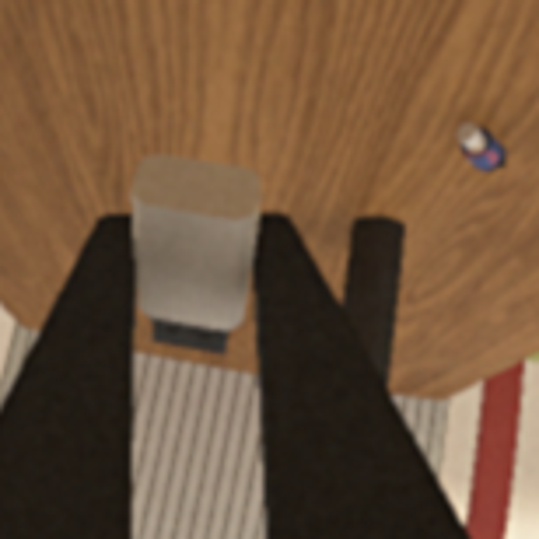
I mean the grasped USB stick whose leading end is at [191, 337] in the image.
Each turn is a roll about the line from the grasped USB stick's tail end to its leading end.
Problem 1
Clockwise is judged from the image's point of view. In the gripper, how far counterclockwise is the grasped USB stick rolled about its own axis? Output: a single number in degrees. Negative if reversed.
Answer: -12.3
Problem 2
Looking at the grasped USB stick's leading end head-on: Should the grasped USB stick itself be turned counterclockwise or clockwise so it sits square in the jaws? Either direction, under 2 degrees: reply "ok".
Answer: Clockwise
